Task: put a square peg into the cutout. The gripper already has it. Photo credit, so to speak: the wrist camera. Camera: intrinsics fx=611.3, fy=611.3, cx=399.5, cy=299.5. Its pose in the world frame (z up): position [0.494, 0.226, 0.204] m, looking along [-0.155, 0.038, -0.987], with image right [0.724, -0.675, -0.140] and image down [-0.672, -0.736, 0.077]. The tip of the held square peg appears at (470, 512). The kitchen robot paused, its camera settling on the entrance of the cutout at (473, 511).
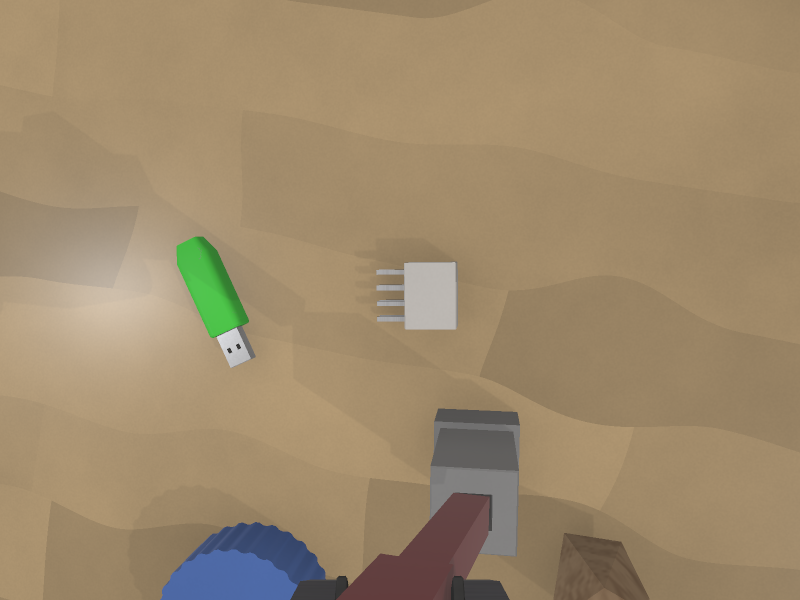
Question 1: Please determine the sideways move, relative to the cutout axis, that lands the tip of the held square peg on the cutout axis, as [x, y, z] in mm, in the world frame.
[-2.3, -3.1, 0.0]

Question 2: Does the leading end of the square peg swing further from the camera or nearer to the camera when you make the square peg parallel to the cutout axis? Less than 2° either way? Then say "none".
Nearer

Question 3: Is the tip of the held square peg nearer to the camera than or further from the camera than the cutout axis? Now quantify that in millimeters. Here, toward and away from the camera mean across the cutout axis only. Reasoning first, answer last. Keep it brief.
Leading end at (470, 512), cutout at (473, 511)
Gap along the axis ≈ 9.5 mm
Pushed straight in, it lands at (471, 497)
Its miss has a component of 14.3 px nearer to the camera
Scale that way ≈ 3.79 px/mm
Offset = 14.3 / 3.79 = 3.8 mm
Final answer: Nearer, 3.8 mm

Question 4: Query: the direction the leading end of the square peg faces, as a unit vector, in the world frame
[0.02, -0.20, -0.98]

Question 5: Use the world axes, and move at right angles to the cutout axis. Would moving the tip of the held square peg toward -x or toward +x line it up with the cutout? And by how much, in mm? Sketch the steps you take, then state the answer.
Move to the right ≈ 0.6 mm, along [0.70, -0.71, 0.00]
Move further from the camera ≈ 3.8 mm, along [-0.71, -0.70, 0.00]
x: 0.6 × 0.7 + 3.8 × -0.71 = -2.3 mm
Final answer: -x, 2.3 mm

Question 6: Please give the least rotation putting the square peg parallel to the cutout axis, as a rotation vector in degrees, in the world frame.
[12, 1, 0]

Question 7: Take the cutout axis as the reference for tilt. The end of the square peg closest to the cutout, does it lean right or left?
It leans right.

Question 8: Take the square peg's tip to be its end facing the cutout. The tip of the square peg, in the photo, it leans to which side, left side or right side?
right

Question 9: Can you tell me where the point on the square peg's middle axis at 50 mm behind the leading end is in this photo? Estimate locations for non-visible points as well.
(415, 596)

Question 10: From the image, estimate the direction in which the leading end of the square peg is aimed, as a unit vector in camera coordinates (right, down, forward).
[0.29, 0.06, 0.96]
